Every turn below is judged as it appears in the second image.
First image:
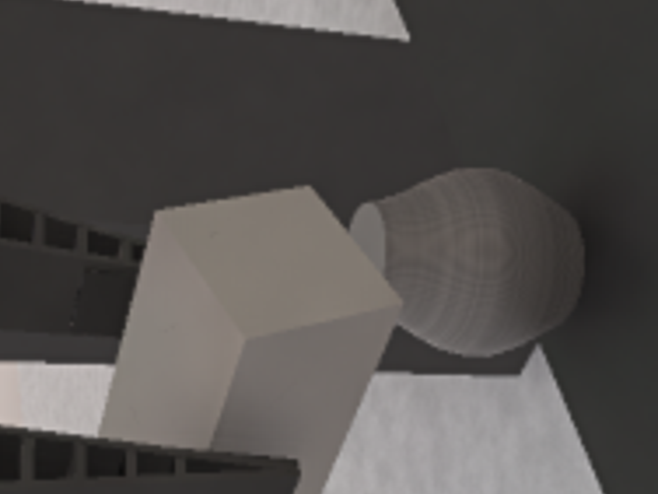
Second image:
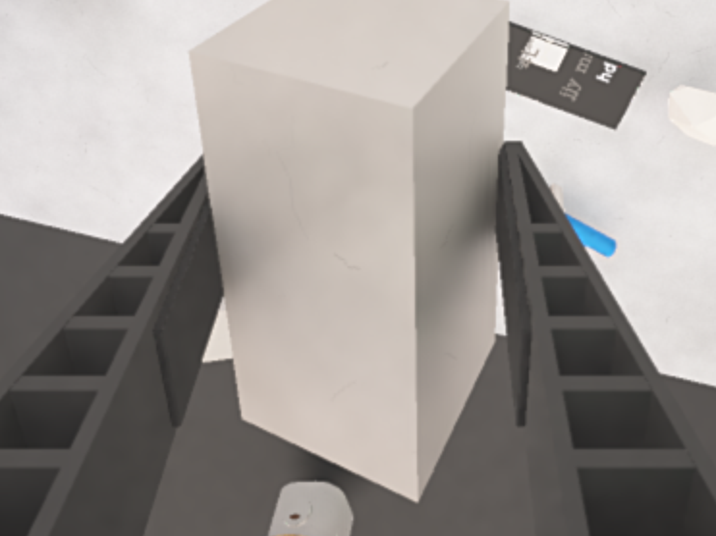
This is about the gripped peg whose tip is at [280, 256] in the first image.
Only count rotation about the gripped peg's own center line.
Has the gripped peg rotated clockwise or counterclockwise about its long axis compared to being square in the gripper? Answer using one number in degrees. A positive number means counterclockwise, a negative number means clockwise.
-25

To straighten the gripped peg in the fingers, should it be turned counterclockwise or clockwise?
counterclockwise

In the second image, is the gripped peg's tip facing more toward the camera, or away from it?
away
